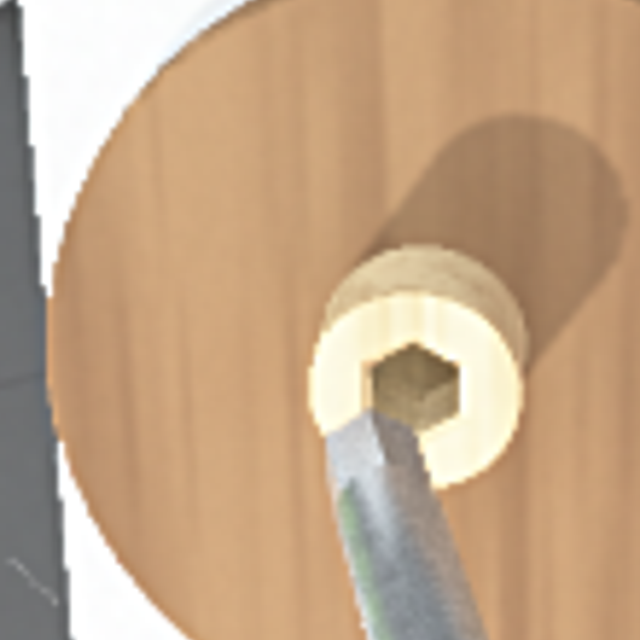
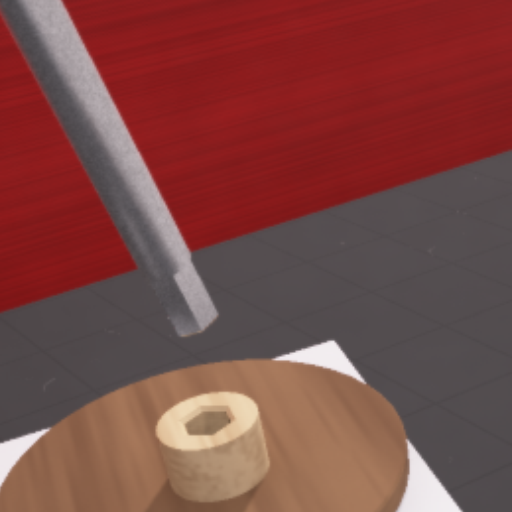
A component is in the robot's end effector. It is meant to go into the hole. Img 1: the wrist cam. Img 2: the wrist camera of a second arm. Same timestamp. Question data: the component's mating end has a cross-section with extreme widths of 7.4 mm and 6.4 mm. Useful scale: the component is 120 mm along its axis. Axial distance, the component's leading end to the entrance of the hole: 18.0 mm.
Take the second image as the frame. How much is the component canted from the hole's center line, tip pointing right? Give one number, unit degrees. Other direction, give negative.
+13
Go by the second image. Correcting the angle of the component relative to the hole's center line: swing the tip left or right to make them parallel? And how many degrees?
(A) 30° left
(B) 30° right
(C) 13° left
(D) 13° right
C
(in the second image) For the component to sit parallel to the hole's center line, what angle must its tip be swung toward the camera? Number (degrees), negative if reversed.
+1
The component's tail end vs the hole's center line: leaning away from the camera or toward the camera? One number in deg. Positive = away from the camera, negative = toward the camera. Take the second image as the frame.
-1
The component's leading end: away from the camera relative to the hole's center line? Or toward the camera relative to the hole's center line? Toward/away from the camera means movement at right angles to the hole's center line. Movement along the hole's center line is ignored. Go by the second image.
toward
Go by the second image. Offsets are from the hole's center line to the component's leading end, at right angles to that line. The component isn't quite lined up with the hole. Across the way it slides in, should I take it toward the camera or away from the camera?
away
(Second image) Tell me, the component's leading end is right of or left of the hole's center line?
right
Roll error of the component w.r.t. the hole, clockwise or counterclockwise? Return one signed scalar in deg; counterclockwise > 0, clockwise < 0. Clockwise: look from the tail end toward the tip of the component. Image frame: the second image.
+2
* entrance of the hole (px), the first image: x=415, y=392
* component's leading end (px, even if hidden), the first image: x=369, y=452
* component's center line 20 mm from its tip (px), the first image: x=409, y=578
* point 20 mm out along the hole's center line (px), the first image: x=393, y=505
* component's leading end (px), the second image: x=197, y=323
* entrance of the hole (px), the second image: x=206, y=420
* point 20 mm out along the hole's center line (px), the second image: x=178, y=305
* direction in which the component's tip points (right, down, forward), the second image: [0.45, 0.70, 0.55]
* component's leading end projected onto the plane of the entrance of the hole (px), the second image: x=222, y=426
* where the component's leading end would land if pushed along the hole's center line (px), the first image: x=391, y=353
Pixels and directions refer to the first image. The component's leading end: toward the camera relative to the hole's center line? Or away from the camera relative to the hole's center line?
toward
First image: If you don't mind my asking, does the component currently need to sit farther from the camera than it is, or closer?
farther
